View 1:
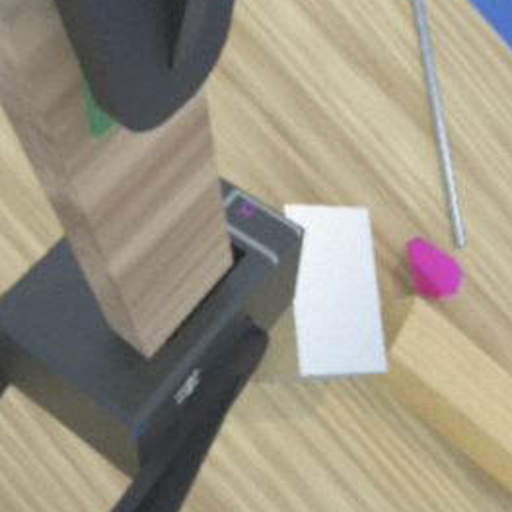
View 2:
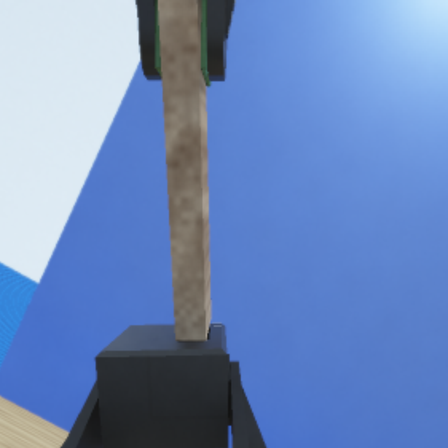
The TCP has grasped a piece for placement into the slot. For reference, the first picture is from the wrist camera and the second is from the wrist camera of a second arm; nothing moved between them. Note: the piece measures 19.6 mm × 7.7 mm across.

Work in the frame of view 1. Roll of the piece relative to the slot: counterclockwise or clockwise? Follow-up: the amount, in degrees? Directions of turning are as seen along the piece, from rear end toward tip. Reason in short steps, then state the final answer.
Across its tip, its midline runs from (132, 341) to (211, 253)
Matched to the slot, that would run from (135, 343) to (209, 251)
So it's rolled about 3° clockwise
Final answer: 3 degrees clockwise
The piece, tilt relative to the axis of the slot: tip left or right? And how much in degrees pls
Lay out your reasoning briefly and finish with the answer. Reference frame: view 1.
Tip at (173, 296)
30 mm back along its center line: (145, 207)
If it were straight, that would be at (167, 180)
The difference has a component of 22.6 px left
At about 7.81 px/mm, that's 22.6 / 7.81 = 2.9 mm
Its rear end leans asin(2.9 / 30) = 6° that way, so its tip points right
Final answer: 6 degrees right
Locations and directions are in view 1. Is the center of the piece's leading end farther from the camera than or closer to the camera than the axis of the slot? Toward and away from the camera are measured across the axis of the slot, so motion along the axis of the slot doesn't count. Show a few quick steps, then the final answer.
View 1: tip at (173, 296), slot at (189, 282)
View 2: tip at (194, 330), slot at (194, 333)
Let g be the gap along the axis, d the offset away from view 1's camera, and s the offset to the right in view 1
s ≈ -2.6 mm
In view 1 it looks -2.1 mm out along the axis: 0.5 g + 0.86 d + 0.01 s = -2.1
In view 2 it looks 0.9 mm out along the axis: 0.99 g + 0.13 d + 0.1 s = 0.9
Solving: g = 1.6 mm, d = -3.3 mm
Final answer: Closer
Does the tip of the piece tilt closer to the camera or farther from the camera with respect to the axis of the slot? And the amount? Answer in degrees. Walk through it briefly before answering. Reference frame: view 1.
Tip at (173, 296)
30 mm back along its center line: (145, 207)
If it were straight, that would be at (167, 180)
The difference has a component of 23.6 px closer to the camera
At about 6.32 px/mm, that's 23.6 / 6.32 = 3.7 mm
Its rear end leans asin(3.7 / 30) = 7° that way, so its tip points farther from the camera
Final answer: 7 degrees farther
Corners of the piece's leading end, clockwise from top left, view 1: (195, 241), (227, 264), (148, 354), (117, 328)
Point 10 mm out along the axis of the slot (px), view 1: (188, 248)
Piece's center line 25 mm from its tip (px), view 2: (191, 234)
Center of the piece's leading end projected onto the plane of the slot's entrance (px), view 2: (194, 336)
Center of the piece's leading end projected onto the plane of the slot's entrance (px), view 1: (173, 301)
